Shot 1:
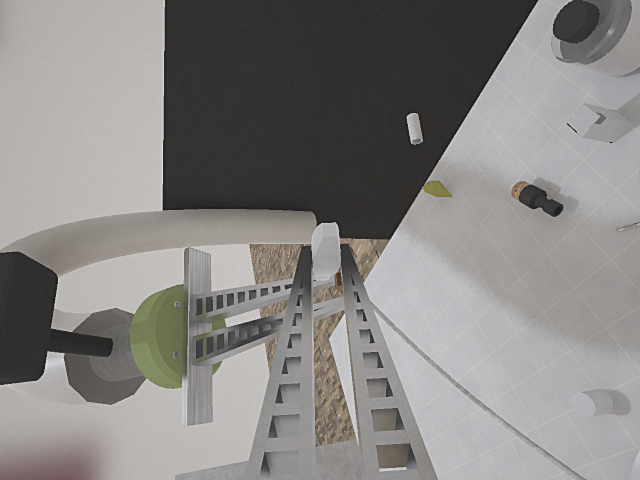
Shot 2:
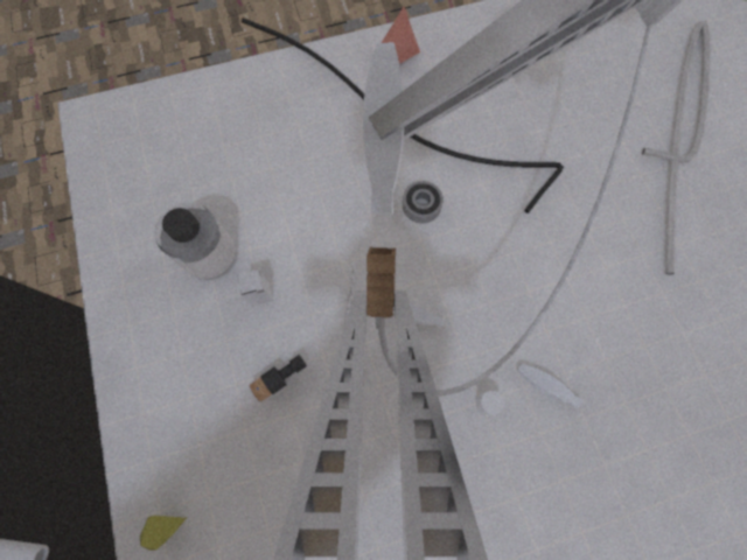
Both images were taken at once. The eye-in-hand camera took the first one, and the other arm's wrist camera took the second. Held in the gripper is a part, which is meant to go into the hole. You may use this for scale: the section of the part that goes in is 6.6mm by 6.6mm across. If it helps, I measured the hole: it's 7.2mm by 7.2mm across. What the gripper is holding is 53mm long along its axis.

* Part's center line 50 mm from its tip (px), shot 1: (328, 233)
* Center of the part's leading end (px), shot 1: (322, 274)
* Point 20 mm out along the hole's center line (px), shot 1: (332, 268)
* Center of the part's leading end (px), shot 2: (382, 213)

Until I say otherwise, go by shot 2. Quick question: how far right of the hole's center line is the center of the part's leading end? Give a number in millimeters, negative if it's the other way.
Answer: 0
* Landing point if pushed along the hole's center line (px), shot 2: (381, 257)
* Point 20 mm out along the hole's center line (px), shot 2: (382, 194)

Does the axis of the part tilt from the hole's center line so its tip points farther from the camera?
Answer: No

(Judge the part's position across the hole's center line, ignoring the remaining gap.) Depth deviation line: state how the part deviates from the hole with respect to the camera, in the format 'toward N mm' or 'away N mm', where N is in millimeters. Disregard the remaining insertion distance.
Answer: toward 7 mm

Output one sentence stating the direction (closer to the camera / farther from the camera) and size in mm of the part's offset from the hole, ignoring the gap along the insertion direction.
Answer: The part is 7 mm closer to the camera.
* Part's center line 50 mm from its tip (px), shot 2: (385, 57)
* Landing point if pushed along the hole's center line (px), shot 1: (331, 281)
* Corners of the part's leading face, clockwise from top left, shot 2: (371, 211), (392, 212), (393, 215), (373, 214)
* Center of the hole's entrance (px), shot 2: (381, 251)
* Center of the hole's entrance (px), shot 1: (343, 278)

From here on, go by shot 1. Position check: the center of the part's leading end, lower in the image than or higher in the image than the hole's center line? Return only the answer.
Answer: Lower
